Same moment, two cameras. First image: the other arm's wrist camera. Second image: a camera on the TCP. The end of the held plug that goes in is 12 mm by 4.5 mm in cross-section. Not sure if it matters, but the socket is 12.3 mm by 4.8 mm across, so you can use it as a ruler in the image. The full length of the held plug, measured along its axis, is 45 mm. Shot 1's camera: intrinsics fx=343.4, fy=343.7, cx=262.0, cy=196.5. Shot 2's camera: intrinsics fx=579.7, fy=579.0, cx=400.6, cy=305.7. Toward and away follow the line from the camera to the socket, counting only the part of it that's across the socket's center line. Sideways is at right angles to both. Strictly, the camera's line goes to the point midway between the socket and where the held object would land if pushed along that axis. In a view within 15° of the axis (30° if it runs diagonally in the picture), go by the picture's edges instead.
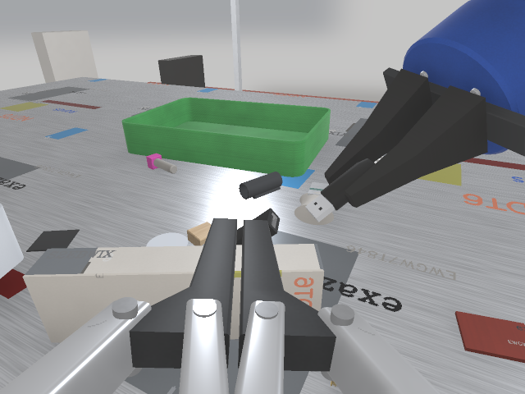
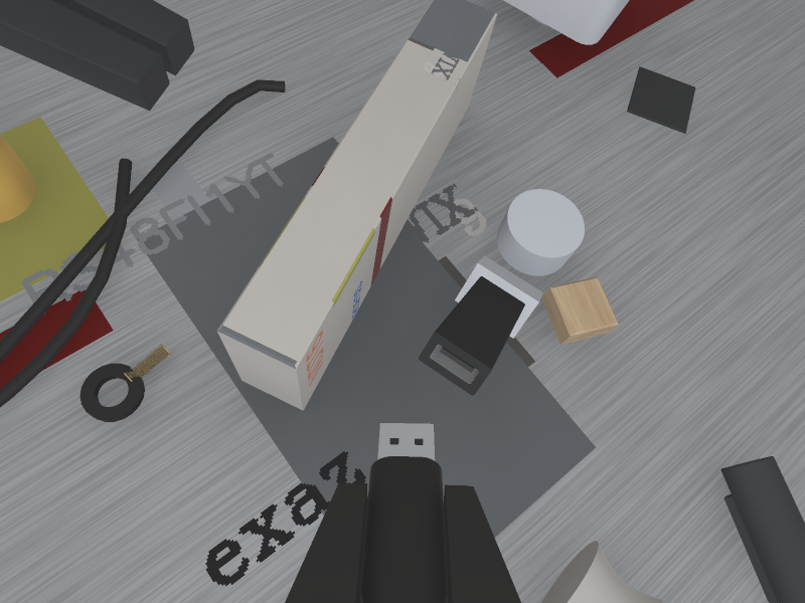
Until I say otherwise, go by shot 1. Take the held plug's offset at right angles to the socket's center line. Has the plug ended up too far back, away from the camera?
Yes
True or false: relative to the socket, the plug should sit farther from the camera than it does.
False
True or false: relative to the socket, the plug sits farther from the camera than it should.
True
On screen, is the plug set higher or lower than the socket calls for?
lower
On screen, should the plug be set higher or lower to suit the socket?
higher
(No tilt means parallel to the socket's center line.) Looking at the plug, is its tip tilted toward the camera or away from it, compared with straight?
toward
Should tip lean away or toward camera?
away
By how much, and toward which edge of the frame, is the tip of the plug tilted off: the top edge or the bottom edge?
7° toward the bottom edge
